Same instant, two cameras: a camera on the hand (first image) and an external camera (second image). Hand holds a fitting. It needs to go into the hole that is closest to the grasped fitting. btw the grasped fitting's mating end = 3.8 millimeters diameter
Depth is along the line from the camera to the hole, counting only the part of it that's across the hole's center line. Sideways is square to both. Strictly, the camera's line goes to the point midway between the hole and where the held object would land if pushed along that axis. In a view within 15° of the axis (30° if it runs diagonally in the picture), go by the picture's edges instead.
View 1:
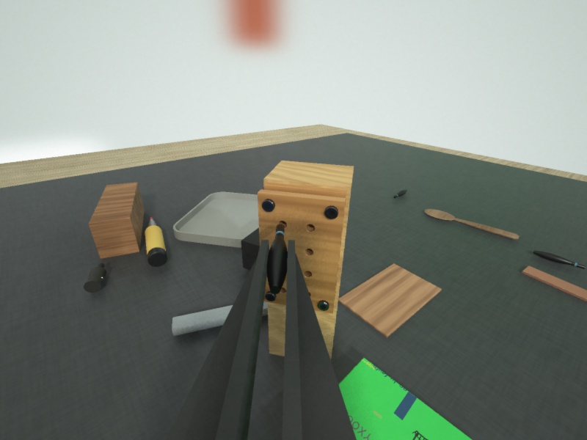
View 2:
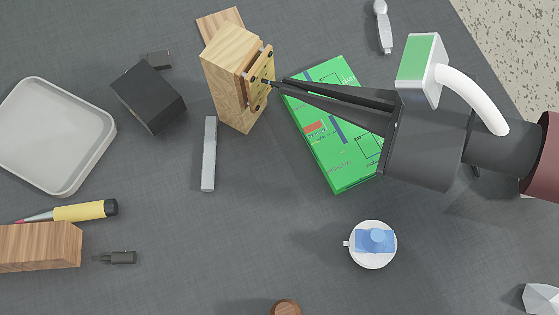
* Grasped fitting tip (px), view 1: (280, 227)
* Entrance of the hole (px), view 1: (282, 224)
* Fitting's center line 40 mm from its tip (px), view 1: (275, 283)
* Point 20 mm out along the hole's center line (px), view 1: (270, 246)
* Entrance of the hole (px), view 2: (256, 78)
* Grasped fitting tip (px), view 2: (261, 80)
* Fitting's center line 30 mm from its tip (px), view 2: (293, 88)
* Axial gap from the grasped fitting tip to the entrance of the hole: 0.49 cm
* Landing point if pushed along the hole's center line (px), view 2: (256, 77)
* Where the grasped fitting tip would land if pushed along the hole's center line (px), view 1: (282, 222)

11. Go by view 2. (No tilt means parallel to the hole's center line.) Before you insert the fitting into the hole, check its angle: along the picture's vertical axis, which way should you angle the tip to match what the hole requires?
Up

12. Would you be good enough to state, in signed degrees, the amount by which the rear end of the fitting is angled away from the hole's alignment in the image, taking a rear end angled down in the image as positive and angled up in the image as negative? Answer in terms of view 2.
-12°

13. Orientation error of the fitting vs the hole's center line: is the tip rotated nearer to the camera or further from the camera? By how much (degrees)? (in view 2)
Nearer, 5 deg

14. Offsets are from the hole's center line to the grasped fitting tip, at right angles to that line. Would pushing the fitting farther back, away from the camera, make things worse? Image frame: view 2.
No
